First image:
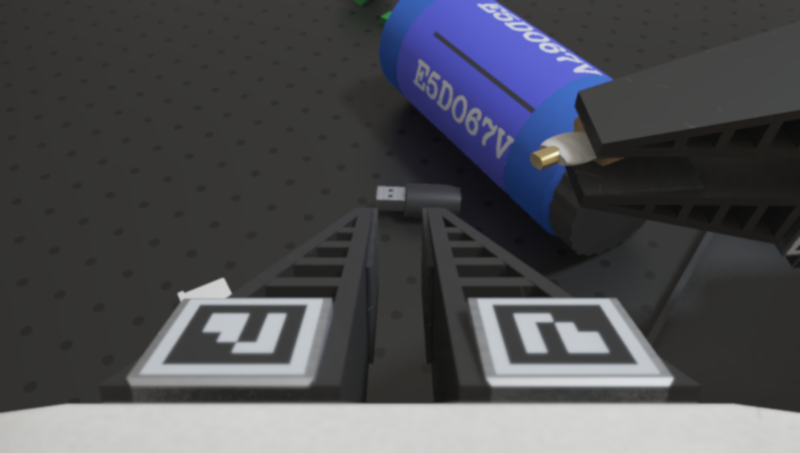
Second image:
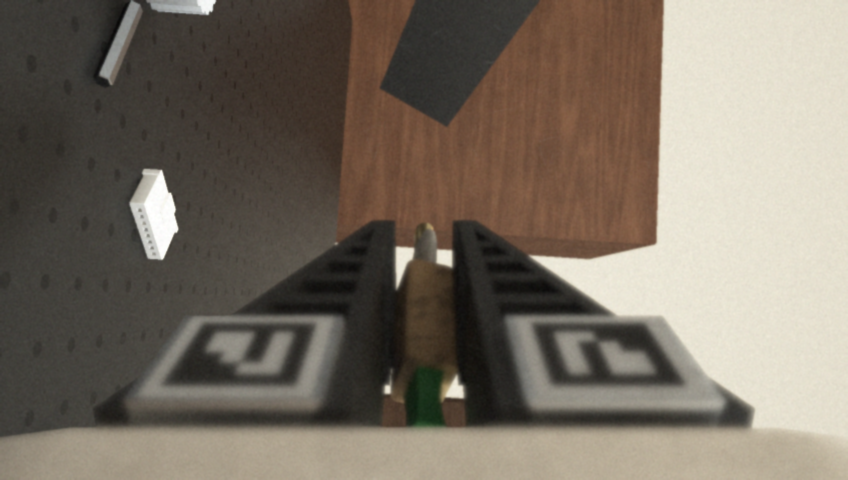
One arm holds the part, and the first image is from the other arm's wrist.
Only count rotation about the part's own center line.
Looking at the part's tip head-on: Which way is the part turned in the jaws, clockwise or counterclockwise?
Counterclockwise
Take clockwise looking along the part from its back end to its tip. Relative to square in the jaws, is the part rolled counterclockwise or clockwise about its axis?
Clockwise
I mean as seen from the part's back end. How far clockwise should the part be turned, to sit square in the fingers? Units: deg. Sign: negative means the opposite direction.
-16
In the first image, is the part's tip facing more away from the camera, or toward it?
Toward
